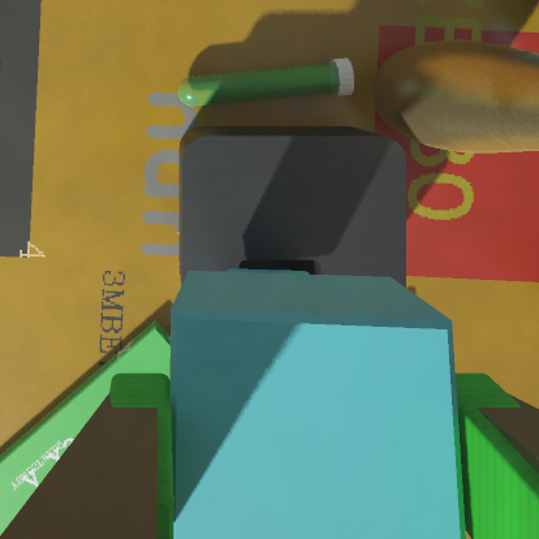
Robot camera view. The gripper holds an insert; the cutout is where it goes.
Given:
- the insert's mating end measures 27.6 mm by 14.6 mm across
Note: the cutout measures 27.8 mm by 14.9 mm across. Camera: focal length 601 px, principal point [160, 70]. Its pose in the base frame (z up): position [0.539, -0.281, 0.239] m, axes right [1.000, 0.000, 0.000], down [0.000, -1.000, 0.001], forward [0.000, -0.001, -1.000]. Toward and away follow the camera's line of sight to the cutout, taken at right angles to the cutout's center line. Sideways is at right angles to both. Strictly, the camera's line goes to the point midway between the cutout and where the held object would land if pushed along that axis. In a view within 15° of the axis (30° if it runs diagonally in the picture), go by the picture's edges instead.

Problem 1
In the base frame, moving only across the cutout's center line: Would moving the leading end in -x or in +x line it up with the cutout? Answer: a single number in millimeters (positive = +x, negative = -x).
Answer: 5.9
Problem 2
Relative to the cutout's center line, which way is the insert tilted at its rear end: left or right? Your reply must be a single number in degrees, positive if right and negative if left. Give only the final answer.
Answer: -2
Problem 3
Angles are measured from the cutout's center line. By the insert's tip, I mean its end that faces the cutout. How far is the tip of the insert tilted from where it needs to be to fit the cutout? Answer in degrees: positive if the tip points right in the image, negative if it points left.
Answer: +2°
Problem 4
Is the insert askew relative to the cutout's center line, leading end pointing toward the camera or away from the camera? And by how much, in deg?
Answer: away, 12°
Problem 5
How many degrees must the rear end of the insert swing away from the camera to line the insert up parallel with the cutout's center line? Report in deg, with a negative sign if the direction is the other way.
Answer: 12
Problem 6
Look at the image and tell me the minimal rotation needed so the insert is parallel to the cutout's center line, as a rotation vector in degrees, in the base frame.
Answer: [9, 7, 0]
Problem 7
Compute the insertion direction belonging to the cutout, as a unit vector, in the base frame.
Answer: [0.00, 0.00, -1.00]
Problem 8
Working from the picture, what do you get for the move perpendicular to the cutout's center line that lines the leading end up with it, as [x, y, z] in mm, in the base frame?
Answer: [5.9, 0.1, 0.0]
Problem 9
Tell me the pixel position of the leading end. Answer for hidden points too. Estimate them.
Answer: [267, 292]
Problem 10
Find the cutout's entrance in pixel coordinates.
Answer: [279, 281]
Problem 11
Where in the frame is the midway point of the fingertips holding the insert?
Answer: [300, 427]
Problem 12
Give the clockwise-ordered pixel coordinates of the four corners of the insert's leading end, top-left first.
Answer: [227, 271], [307, 273], [308, 314], [228, 311]
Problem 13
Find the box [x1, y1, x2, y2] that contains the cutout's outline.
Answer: [238, 259, 320, 303]
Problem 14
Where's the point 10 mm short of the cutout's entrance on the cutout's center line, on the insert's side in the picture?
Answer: [285, 292]
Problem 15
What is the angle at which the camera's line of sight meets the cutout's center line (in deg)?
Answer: 22°
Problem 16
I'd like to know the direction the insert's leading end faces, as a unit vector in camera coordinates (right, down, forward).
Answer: [0.12, 0.16, 0.98]
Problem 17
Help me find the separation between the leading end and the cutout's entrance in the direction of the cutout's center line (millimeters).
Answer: 9.7 mm
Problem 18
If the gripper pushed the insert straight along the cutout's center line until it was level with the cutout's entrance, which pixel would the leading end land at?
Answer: [262, 282]
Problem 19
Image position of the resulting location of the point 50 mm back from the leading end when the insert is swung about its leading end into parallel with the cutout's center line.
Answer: [304, 370]
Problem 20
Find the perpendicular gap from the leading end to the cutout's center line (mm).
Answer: 5.9 mm
